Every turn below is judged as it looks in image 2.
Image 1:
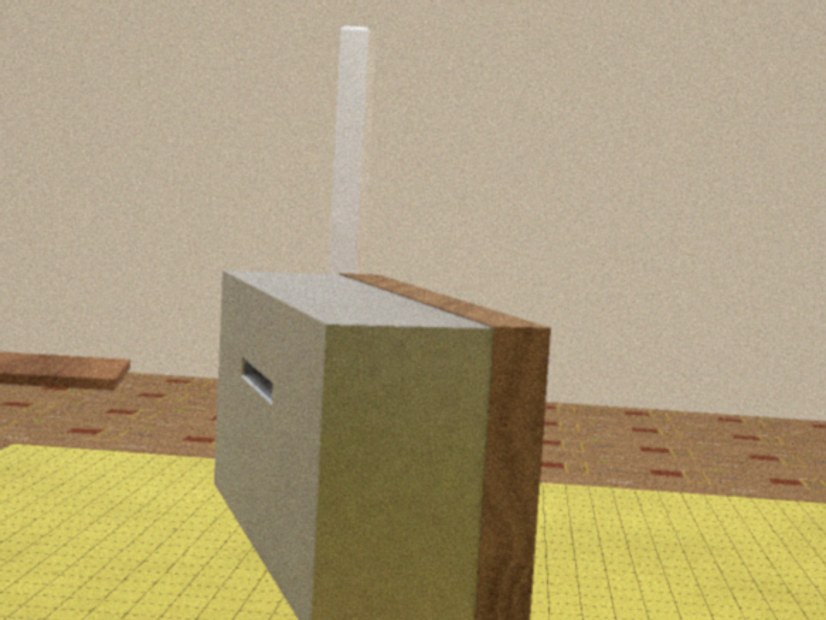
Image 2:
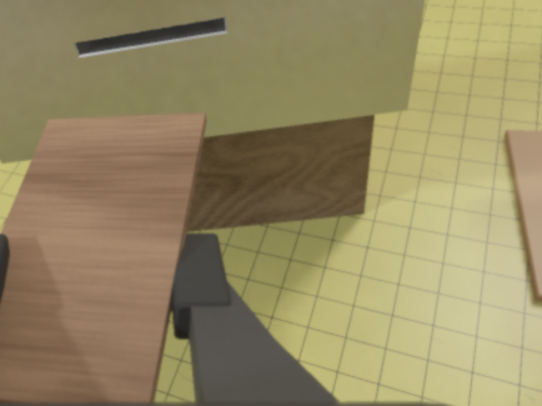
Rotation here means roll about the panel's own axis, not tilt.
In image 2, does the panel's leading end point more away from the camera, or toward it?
Away

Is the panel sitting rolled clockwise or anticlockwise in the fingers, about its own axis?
Anticlockwise
